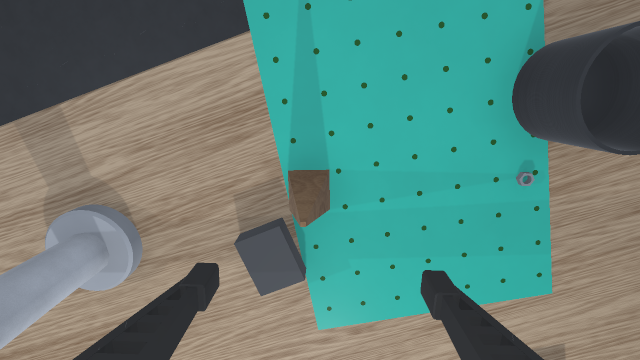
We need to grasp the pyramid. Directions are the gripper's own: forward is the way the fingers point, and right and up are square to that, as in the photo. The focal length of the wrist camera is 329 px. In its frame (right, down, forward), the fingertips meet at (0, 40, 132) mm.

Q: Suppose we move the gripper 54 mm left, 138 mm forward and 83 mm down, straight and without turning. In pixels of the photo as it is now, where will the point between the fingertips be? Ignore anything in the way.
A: (257, 278)

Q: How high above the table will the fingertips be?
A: 65 mm

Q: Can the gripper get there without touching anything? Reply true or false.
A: true

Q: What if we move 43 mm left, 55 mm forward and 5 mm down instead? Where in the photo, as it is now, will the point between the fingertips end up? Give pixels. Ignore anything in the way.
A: (245, 233)

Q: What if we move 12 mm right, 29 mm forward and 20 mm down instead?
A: (344, 284)
